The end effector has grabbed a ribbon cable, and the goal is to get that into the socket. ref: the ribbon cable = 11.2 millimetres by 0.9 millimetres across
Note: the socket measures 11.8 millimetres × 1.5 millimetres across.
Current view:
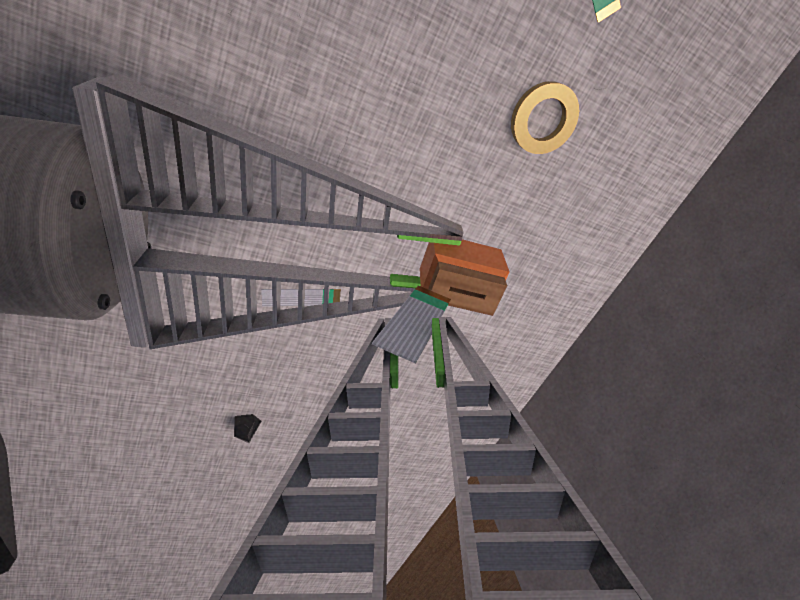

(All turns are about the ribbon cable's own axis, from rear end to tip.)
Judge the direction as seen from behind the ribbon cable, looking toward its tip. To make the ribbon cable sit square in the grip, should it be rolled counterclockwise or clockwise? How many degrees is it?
19.9° counterclockwise
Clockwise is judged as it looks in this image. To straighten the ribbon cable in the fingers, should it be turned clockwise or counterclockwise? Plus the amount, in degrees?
19.9° counterclockwise
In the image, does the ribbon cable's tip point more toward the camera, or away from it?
Away
